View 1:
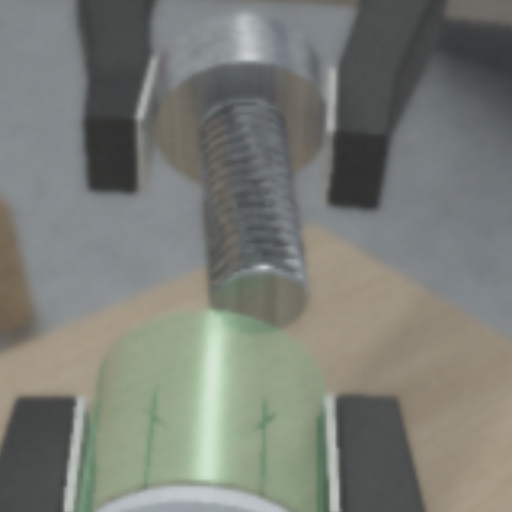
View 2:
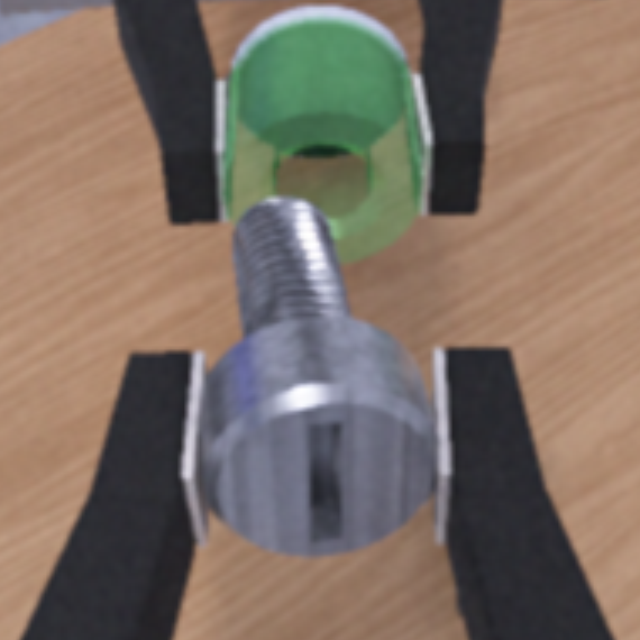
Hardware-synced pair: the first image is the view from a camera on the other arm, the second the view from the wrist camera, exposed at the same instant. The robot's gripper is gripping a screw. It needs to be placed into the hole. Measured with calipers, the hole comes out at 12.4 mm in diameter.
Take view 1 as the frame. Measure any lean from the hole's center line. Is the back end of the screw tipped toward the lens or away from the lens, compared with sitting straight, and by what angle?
Toward the lens, 6°
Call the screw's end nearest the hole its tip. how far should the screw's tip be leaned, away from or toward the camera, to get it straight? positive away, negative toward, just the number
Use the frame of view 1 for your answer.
-6°
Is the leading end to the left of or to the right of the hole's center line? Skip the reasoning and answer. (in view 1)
right
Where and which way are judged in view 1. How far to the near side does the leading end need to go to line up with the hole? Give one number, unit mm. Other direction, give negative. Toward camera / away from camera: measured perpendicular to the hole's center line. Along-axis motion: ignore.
-2.9
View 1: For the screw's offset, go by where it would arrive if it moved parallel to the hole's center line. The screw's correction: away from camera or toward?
Away from the camera.
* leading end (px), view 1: (260,304)
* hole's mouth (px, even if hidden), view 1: (210,392)
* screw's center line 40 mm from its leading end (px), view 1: (237,78)
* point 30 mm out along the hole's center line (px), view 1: (223,216)
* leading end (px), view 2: (281,236)
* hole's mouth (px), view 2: (323,192)
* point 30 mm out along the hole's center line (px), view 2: (329,369)
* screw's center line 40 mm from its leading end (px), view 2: (325,479)
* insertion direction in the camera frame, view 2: [-0.06, -0.78, 0.62]
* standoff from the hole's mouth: 11.2 mm
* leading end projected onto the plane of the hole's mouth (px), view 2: (281,176)
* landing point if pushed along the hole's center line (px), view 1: (257,377)
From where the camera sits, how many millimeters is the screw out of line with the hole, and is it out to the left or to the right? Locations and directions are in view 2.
5.1 mm, to the left
